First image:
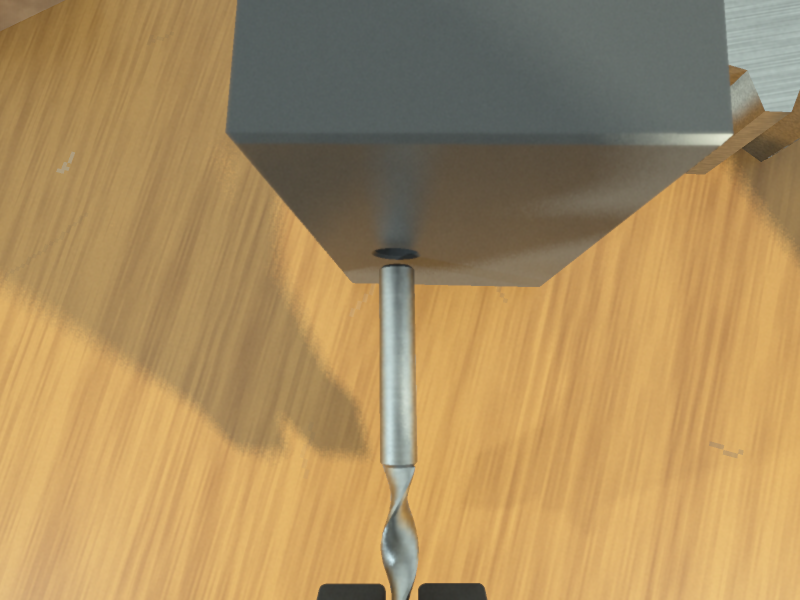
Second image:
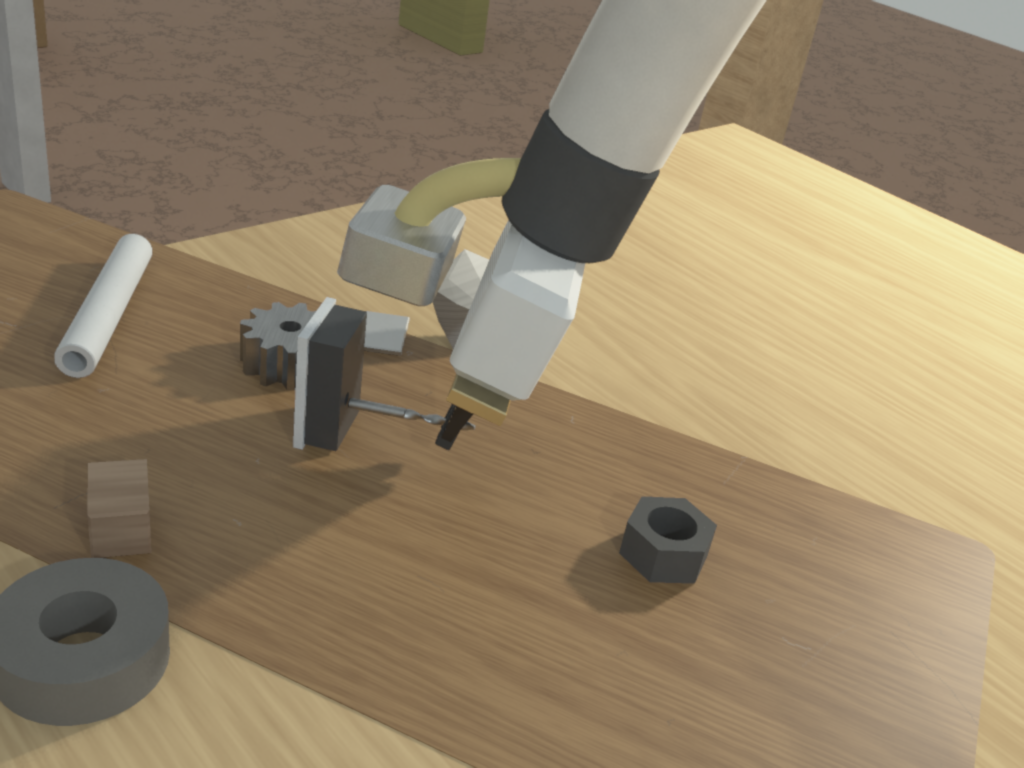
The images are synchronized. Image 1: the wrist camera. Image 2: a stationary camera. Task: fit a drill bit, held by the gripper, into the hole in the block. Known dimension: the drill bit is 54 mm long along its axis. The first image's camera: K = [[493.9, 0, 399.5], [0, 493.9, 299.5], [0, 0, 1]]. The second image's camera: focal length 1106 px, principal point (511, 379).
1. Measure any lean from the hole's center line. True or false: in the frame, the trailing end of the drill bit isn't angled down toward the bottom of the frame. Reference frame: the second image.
True
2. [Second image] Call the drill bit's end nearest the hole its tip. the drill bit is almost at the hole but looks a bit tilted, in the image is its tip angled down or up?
its tip is angled down.
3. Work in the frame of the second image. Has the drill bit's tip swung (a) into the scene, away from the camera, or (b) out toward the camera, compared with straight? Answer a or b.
b
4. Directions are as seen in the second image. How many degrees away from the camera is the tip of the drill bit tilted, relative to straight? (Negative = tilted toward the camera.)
-2°
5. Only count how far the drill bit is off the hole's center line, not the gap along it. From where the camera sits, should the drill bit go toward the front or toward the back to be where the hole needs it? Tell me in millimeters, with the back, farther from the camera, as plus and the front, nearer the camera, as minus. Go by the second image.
-0.9 mm
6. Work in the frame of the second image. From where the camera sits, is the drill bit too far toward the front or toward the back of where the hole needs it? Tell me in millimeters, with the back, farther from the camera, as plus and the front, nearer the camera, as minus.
+0.9 mm
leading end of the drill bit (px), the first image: (396, 266)
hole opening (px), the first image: (396, 254)
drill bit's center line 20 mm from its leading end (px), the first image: (398, 428)
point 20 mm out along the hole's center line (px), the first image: (390, 418)
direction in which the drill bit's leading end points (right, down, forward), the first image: [-0.01, -0.99, 0.15]
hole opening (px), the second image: (346, 398)
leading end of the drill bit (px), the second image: (349, 402)
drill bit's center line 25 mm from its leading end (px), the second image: (407, 414)
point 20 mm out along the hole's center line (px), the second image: (392, 409)
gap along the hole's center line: 0.13 cm
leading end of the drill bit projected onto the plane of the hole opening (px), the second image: (346, 401)
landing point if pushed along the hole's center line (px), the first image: (396, 257)
